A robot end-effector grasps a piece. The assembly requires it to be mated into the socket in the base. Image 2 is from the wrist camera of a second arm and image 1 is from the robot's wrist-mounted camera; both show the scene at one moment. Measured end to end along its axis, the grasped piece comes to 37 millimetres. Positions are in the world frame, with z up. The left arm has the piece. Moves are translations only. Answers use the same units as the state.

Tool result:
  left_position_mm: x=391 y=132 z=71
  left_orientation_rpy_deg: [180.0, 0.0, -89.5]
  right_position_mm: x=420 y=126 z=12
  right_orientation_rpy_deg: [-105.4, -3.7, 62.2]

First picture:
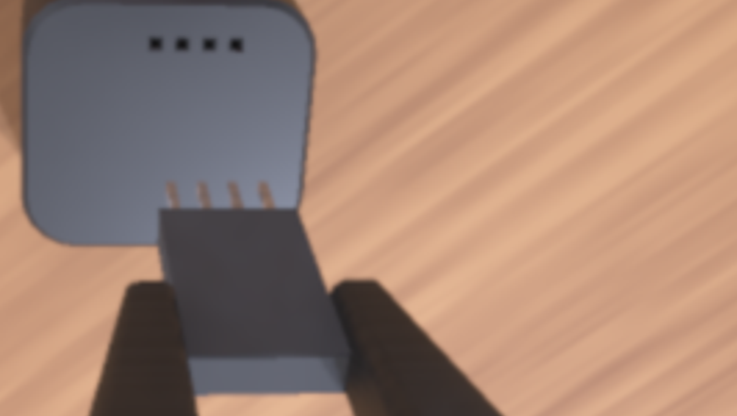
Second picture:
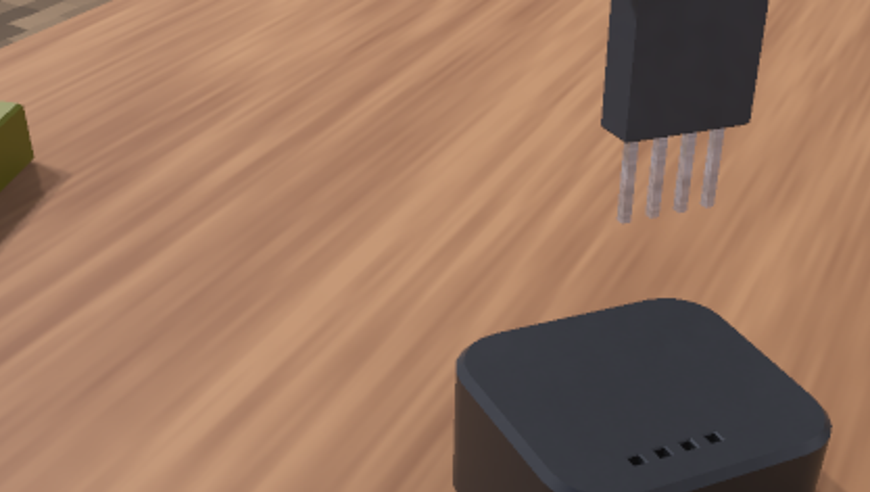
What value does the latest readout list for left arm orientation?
[180.0, 0.0, -89.5]

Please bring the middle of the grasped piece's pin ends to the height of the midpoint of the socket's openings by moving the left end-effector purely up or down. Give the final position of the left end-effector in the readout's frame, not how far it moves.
x=391 y=132 z=46

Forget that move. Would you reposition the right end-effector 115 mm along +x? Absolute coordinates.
x=535 y=126 z=12
